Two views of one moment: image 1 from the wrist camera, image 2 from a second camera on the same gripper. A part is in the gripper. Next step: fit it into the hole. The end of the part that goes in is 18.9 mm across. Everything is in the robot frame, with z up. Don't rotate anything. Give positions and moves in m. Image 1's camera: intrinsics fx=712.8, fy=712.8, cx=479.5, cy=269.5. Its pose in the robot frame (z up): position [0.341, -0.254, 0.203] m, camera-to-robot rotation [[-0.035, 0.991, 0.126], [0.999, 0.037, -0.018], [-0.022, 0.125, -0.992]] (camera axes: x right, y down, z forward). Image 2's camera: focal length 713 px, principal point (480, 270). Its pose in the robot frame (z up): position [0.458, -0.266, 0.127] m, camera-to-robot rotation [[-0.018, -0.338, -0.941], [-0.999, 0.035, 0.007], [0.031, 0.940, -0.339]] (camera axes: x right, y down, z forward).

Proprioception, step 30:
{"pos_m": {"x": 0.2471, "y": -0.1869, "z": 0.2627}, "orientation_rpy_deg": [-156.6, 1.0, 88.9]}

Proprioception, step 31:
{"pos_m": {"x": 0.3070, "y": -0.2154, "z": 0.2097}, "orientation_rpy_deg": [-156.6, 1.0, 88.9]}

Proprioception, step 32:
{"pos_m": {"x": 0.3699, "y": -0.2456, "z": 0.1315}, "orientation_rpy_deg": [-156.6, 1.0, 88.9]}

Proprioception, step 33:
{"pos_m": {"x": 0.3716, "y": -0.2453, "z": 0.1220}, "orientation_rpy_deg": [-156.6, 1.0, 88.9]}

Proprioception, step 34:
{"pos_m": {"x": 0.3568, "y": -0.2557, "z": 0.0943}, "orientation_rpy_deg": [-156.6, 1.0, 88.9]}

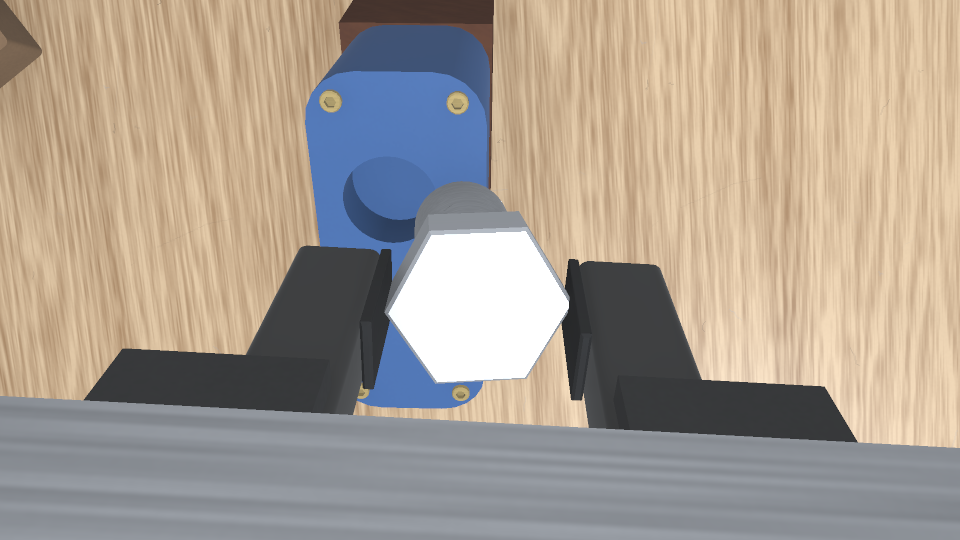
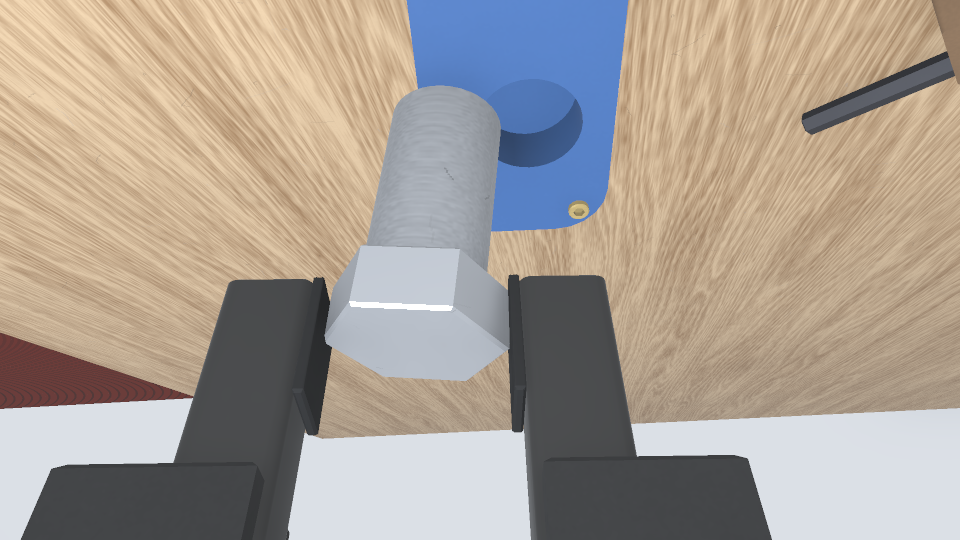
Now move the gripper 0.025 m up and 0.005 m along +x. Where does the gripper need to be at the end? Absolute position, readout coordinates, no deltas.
{"x": 0.3618, "y": -0.2557, "z": 0.1193}

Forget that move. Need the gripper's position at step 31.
{"x": 0.3070, "y": -0.2154, "z": 0.2097}
